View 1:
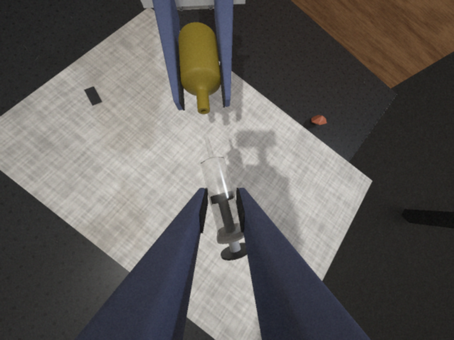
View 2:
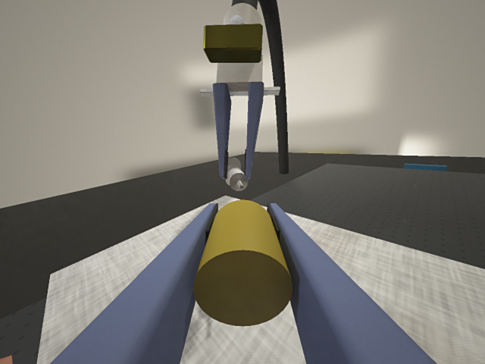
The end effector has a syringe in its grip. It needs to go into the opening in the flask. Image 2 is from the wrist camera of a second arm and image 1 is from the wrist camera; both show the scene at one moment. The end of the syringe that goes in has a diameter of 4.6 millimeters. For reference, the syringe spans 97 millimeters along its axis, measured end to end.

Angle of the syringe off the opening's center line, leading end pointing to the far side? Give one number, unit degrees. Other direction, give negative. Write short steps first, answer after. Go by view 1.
If it were straight, the syringe would be seen about 69° from end-on
It's seen about 71° from end-on
Its tail end leans 71 - 69 = 2° to the far side, so its leading end points to the near side
Answer: -2

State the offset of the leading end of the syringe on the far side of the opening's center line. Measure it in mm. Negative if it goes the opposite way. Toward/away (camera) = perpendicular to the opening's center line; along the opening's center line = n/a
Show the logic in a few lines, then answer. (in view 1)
View 1: leading end at (206, 137), opening at (203, 111)
View 2: leading end at (241, 187), opening at (242, 207)
Let g be the gap along the axis, d the offset away from view 1's camera, and s the offset to the right in view 1
s ≈ 0.3 mm
In view 1 it looks 21.4 mm out along the axis: 0.86 g + 0.51 d = 21.4
In view 2 it looks 19.6 mm out along the axis: 0.43 g - 0.9 d - 0.06 s = 19.6
Solving: g = 29.5 mm, d = -7.7 mm
Answer: -7.7

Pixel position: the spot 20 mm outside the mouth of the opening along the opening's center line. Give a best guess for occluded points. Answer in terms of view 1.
(205, 131)

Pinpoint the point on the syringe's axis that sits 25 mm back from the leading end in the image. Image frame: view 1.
(213, 165)

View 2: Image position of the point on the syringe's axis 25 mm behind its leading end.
(238, 181)

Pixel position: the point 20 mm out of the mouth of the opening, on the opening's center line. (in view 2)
(242, 197)

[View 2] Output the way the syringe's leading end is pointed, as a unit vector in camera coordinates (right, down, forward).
[0.16, 0.24, -0.96]

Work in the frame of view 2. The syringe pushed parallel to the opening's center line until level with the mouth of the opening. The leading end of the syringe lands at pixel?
(241, 198)

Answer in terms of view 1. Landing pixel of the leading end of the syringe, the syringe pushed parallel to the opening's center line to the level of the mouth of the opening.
(203, 106)

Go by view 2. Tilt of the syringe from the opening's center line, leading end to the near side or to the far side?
near side

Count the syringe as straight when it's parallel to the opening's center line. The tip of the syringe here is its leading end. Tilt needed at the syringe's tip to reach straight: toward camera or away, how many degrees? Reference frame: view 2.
Away, 3°
